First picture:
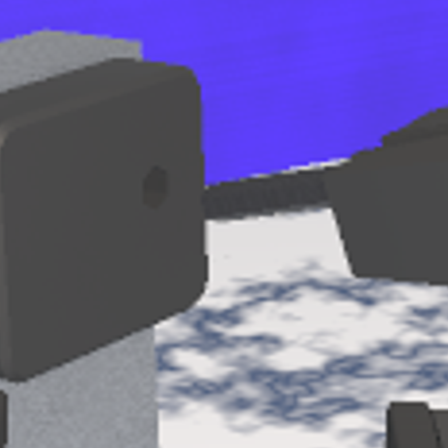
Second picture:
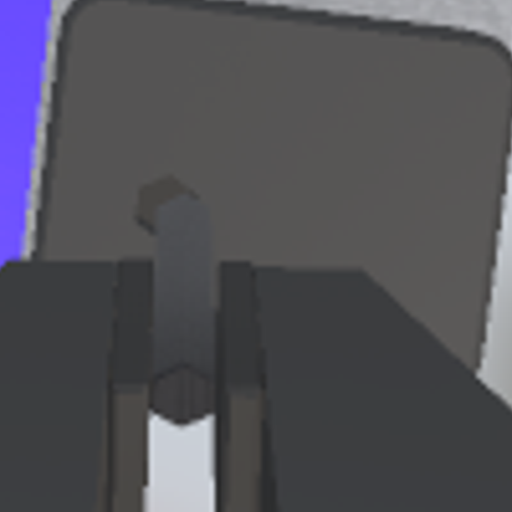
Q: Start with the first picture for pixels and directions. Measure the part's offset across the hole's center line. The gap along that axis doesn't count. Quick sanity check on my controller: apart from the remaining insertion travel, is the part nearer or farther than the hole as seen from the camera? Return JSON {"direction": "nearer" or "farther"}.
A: {"direction": "nearer"}
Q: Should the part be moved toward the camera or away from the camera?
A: away from the camera
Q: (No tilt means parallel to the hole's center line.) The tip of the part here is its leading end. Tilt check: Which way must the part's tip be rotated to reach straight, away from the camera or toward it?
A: The tip must be rotated 4° toward the camera.
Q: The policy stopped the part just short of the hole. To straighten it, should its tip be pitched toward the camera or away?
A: Its tip should be pitched toward the camera.
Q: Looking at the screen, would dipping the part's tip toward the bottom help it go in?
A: No
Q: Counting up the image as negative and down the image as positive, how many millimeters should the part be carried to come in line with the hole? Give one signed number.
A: -0.8 mm
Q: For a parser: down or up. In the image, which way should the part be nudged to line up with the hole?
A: up
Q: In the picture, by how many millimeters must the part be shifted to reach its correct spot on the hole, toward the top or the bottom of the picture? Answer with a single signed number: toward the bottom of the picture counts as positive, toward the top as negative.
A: -0.8 mm
